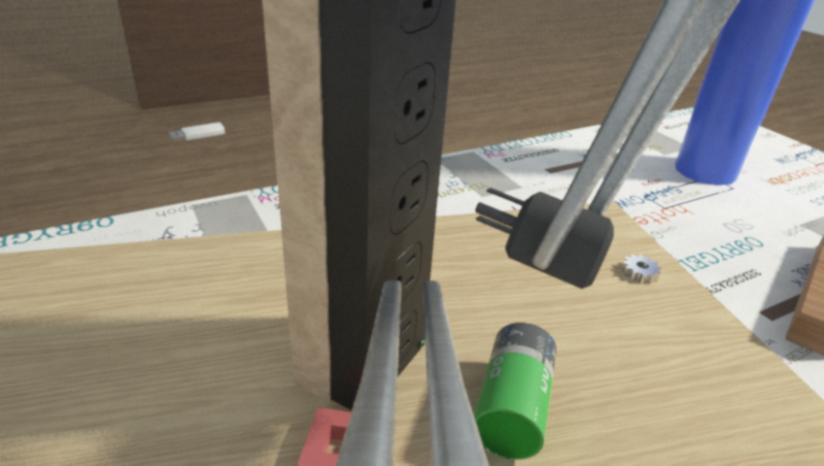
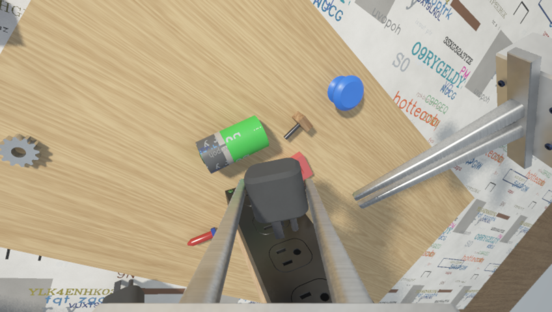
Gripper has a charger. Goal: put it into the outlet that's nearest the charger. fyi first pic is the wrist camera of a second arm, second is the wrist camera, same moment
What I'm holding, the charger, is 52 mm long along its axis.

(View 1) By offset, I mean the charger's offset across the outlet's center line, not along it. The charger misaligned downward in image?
No

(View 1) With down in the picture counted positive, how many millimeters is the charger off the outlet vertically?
-6 mm

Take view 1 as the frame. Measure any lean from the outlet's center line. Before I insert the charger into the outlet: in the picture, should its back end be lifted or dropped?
Lifted

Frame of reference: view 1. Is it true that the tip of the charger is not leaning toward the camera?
No

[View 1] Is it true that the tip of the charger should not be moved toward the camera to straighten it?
Yes

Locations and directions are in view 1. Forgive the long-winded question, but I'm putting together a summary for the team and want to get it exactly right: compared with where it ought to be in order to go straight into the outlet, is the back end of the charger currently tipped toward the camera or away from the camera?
Away
